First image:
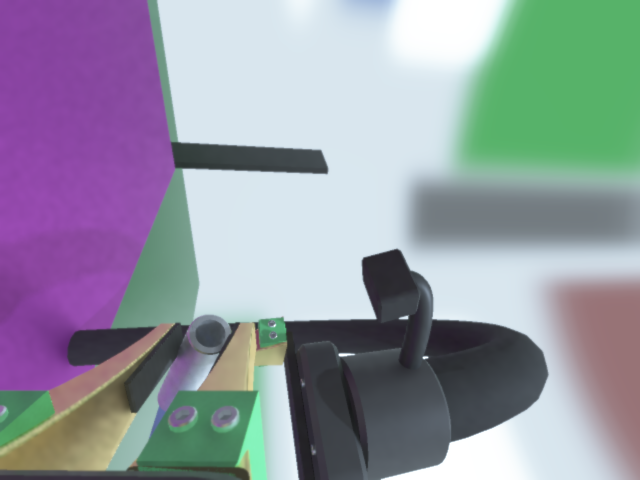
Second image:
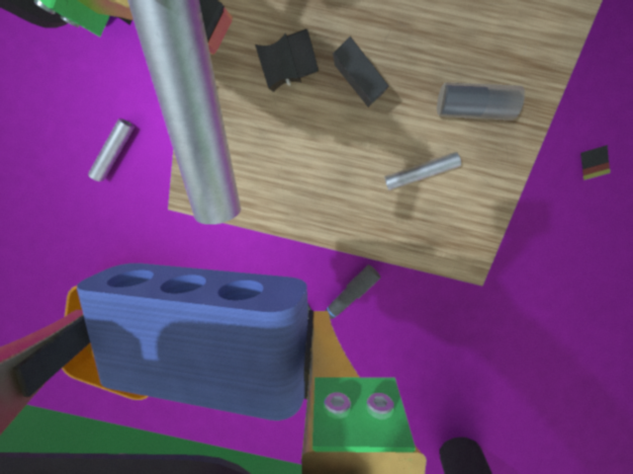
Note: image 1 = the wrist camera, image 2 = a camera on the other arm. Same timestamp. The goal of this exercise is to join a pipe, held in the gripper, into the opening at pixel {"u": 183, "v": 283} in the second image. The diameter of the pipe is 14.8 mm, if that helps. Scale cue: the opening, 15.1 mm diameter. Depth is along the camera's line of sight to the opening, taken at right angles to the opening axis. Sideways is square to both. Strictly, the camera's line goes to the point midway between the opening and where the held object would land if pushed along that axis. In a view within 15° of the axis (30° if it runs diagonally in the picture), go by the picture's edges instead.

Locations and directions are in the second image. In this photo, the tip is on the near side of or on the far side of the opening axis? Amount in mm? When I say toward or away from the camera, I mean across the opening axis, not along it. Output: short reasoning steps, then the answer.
The second image: tip at (217, 211), opening at (183, 283)
The first image: tip at (174, 395), opening at (175, 445)
Let g be the gap along the axis, d the offset away from the second image's camera, and s the offset to the right in the second image
s ≈ 13.6 mm
In the second image it looks 20.9 mm out along the axis: 0.92 g + 0.4 d - 0.02 s = 20.9
In the first image it looks 11.9 mm across the axis (right is positive): -0.95 d + 0.3 s = 11.9
Solving: g = 26.6 mm, d = -8.2 mm
Final answer: 8.2 mm to the near side
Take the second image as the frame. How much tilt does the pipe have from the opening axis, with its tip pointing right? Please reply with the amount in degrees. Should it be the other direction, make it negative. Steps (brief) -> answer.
Tip at (217, 211)
50 mm back along its center line: (170, 26)
If it were straight, that would be at (200, 34)
The difference has a component of 30.6 px left
At about 4.24 px/mm, that's 30.6 / 4.24 = 7.2 mm
Its tail end leans asin(7.2 / 50) = 8° that way, so its tip points right
Final answer: 8
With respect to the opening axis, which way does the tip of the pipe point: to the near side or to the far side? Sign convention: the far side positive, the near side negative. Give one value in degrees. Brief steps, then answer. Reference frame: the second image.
If it were straight, the pipe would be seen about 78° from end-on
It's seen about 61° from end-on
Its tail end leans 78 - 61 = 17° to the near side, so its tip points to the far side
Final answer: 17
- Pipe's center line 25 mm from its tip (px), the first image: (185, 377)
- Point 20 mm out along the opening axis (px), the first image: (168, 436)
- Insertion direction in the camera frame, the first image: [-0.16, 0.66, 0.73]
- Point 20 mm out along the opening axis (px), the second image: (175, 229)
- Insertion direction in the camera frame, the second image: [0.01, 0.96, 0.30]
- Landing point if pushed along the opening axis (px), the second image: (225, 286)
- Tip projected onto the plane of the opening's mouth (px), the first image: (182, 411)
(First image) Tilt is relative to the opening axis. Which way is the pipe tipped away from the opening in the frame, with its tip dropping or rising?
dropping
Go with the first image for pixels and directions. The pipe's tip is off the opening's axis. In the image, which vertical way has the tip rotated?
Down
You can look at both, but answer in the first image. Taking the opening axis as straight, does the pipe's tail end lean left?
No
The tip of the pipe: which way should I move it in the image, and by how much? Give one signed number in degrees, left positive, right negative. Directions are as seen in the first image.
-18°
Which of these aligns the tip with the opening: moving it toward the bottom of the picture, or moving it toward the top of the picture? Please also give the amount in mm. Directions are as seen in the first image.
15.8 mm down
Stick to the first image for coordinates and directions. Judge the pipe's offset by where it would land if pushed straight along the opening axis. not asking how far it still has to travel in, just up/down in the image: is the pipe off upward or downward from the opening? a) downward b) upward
b
